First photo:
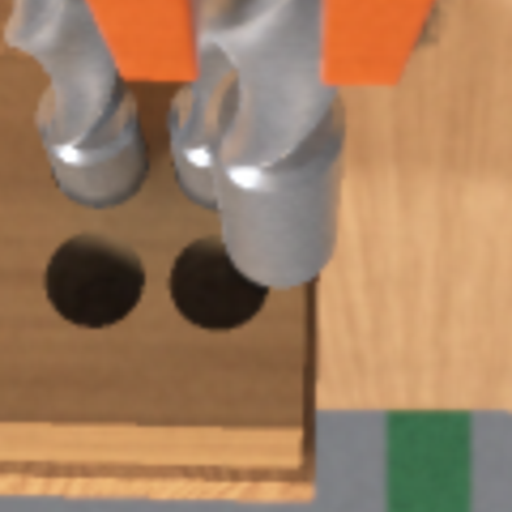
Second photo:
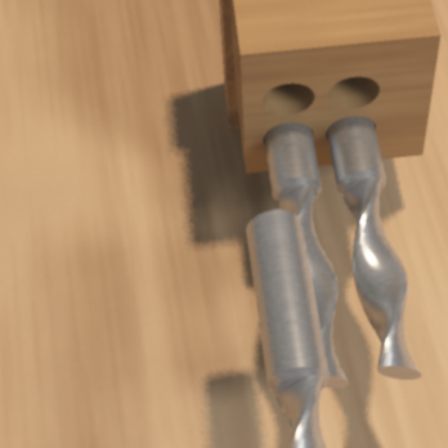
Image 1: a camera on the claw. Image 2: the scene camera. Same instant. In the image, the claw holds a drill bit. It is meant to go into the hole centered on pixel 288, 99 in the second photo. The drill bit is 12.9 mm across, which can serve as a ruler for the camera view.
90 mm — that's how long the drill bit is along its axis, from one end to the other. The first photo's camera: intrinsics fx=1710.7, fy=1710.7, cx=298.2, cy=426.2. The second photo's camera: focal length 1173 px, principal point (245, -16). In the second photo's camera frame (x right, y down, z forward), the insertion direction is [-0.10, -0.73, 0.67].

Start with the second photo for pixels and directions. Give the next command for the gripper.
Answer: Tilt the drill bit's rear end 2.4° further from the camera, pivoting on its leading end. Move the drill bit 8.0 mm to the right and 5.5 mm further from the camera. Then slide it straight in.
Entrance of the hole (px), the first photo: (219, 282)
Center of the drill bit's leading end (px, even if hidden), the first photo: (281, 234)
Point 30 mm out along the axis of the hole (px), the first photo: (210, 213)
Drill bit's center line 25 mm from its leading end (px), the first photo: (277, 169)
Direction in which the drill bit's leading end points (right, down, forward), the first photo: [0.00, 0.15, 0.99]
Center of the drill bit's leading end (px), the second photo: (273, 222)
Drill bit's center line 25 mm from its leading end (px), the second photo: (288, 319)
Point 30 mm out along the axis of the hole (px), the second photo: (304, 199)
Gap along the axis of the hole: 38.1 mm
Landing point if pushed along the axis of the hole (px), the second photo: (255, 91)
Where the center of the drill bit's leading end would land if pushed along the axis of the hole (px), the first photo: (280, 318)
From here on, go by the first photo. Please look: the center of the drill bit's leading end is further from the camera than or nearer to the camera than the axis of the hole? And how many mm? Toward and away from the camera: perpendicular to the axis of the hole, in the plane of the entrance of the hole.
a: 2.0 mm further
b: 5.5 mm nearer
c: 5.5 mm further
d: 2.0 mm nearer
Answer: b
